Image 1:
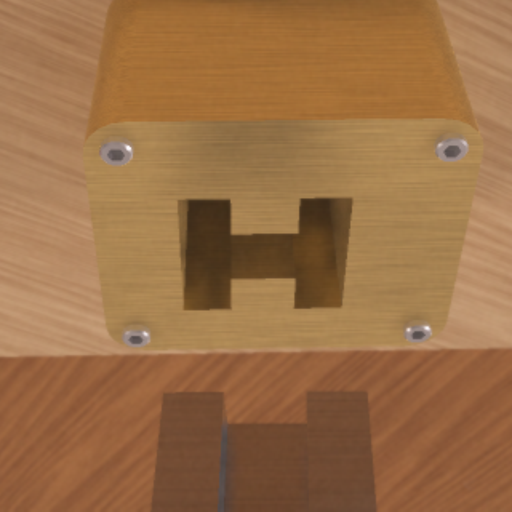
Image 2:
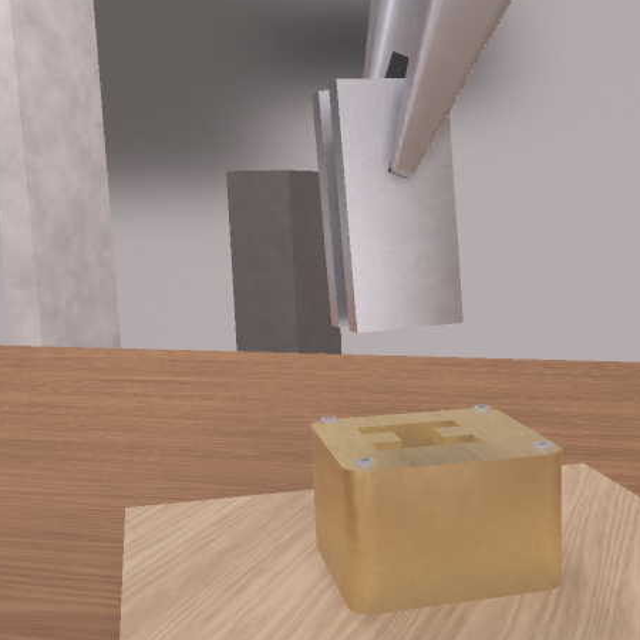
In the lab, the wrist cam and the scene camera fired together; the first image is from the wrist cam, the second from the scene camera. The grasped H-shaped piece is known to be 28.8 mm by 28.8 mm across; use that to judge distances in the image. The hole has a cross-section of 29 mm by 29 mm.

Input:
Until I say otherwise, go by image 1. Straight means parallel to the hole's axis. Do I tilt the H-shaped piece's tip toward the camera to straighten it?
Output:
No.

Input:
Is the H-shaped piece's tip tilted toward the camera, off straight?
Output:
Yes.

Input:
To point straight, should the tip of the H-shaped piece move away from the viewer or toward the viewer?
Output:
away

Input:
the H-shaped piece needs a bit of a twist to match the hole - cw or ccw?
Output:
cw

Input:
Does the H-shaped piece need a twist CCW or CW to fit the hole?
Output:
It needs a 3° twist CW.

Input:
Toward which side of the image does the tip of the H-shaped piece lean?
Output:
Right

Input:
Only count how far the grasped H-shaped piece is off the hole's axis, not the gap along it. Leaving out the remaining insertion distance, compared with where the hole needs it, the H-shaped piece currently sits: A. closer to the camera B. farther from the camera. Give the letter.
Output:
B
